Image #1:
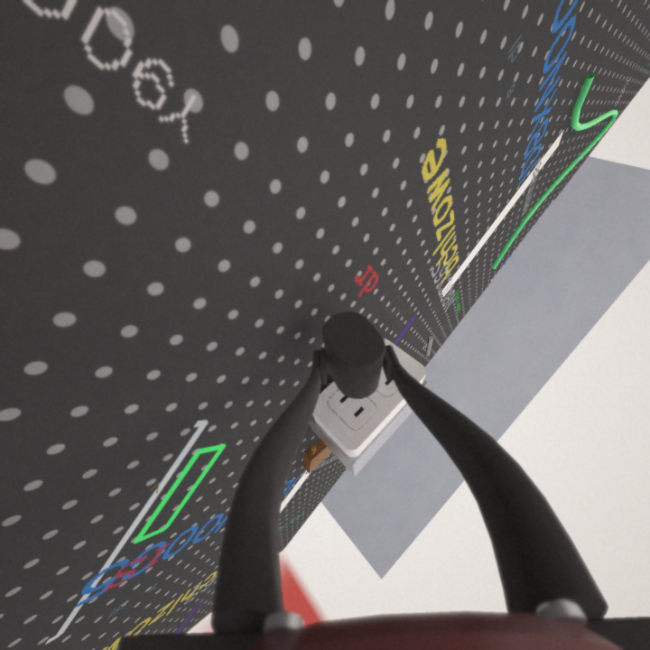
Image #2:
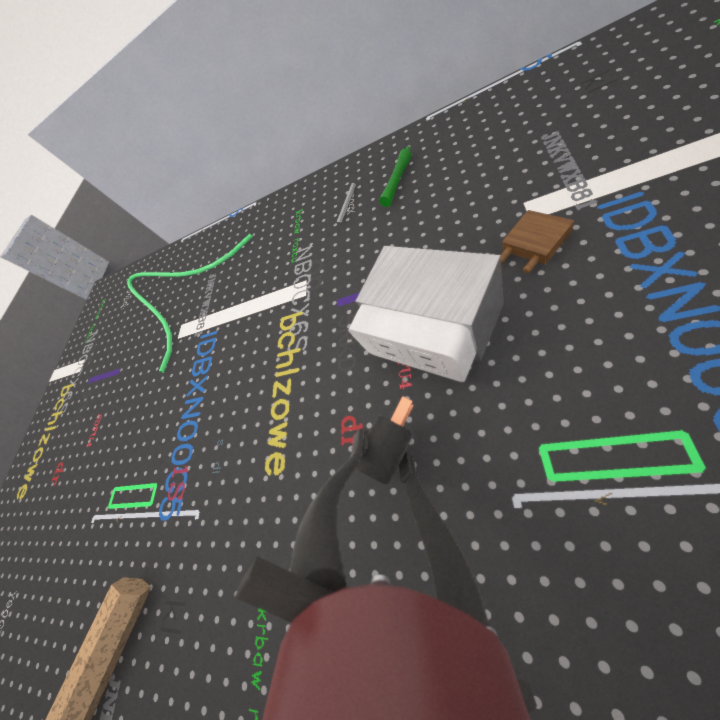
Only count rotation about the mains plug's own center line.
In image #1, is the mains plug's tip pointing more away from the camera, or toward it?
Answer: Away
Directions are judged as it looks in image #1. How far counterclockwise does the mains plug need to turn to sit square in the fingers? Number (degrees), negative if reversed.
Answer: -26
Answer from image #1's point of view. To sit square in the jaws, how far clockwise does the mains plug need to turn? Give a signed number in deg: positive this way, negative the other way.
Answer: 26
